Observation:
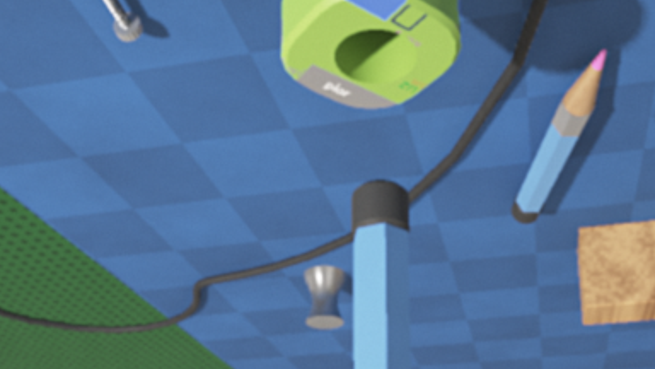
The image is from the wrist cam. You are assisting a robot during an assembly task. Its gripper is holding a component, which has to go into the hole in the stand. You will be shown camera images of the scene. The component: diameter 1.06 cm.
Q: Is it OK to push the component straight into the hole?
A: Yes. It's lined up and straight, so slide it straight in.

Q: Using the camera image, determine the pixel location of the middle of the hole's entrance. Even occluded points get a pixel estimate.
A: (375, 57)

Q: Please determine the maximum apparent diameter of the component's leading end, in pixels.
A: 46

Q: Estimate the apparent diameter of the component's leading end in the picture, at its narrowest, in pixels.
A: 23

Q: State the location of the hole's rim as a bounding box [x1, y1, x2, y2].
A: [334, 28, 416, 83]

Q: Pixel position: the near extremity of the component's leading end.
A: (380, 179)

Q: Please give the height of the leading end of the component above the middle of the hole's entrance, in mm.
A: 28

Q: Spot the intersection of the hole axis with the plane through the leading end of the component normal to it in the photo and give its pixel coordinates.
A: (376, 190)

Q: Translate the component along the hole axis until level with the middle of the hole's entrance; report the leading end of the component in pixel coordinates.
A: (379, 58)
